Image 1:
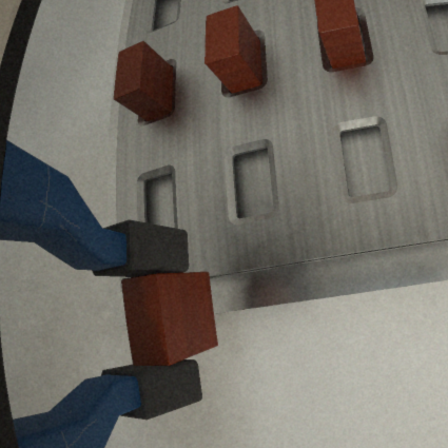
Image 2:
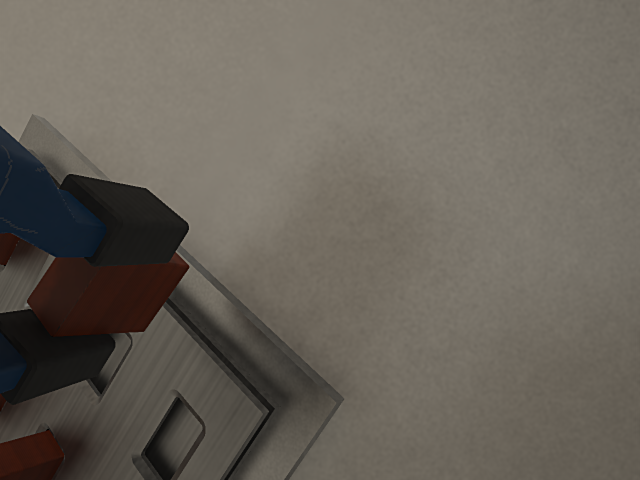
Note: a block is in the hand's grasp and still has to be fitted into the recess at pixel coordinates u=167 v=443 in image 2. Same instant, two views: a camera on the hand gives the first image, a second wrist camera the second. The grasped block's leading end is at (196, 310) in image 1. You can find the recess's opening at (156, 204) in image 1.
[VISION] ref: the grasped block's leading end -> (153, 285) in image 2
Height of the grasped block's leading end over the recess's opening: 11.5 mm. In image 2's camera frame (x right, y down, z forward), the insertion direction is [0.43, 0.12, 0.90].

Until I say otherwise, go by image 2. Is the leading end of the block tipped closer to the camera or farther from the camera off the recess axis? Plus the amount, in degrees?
farther, 5°
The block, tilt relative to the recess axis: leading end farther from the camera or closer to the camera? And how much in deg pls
farther, 5°
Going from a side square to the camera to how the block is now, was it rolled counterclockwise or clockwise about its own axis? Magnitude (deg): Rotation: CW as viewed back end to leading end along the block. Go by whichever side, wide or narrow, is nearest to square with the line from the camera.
clockwise, 34°
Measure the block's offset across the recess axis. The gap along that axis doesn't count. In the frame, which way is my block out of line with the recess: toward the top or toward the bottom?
top
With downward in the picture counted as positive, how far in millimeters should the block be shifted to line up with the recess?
+35 mm
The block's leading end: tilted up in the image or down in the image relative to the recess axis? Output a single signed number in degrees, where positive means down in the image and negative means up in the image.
1
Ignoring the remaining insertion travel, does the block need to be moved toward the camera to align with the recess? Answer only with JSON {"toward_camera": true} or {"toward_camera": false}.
{"toward_camera": false}
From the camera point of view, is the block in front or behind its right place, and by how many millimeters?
In front, 13 mm
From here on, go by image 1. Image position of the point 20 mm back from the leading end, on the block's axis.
(146, 321)
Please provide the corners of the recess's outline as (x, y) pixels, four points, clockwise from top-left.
(141, 179), (169, 170), (172, 232), (143, 239)
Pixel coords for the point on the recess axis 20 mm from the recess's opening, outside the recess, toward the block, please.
(113, 189)
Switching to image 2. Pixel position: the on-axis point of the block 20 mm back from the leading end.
(71, 279)
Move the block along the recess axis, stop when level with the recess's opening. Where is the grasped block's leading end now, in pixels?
(191, 287)
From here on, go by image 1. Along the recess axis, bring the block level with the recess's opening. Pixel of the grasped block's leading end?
(217, 309)
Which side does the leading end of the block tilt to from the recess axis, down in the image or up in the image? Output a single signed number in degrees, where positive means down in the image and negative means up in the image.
-5
